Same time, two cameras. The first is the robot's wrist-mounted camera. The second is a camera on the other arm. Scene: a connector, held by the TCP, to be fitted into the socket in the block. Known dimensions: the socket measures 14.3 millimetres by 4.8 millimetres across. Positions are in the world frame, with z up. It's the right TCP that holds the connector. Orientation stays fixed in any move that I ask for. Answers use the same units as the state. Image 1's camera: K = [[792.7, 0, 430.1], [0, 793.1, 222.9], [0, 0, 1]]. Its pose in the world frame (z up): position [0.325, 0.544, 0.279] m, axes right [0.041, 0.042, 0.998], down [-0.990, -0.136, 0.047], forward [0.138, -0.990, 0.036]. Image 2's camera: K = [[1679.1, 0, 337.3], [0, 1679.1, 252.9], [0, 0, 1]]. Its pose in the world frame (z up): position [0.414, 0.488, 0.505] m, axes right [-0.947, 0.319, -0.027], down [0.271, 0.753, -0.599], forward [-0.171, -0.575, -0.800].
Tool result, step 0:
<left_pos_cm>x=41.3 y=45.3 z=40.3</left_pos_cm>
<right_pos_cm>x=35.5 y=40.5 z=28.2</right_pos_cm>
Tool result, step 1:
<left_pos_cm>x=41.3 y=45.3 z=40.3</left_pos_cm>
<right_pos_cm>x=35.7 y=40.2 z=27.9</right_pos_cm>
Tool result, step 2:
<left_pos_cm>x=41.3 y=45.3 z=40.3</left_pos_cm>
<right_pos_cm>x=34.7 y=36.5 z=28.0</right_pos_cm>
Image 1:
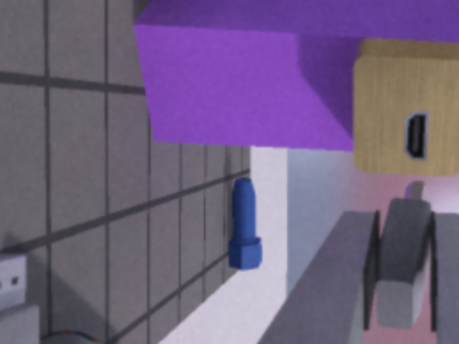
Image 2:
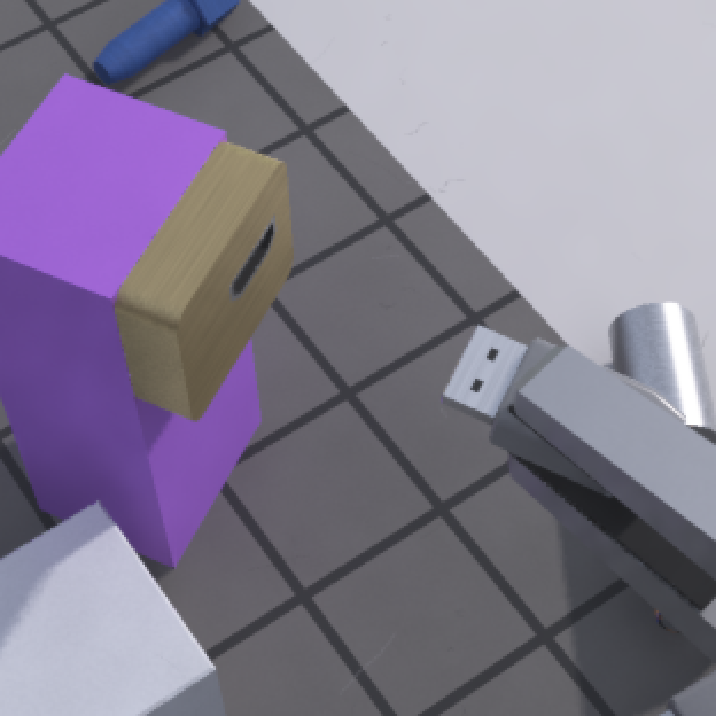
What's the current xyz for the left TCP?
x=41.3 y=45.3 z=40.3
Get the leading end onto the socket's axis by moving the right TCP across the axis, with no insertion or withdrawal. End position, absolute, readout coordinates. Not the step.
x=34.4 y=36.2 z=28.0
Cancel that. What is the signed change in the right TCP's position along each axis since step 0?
x=-0.8 y=-4.0 z=-0.2
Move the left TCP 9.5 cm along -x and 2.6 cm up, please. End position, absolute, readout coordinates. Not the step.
x=31.8 y=45.3 z=42.9
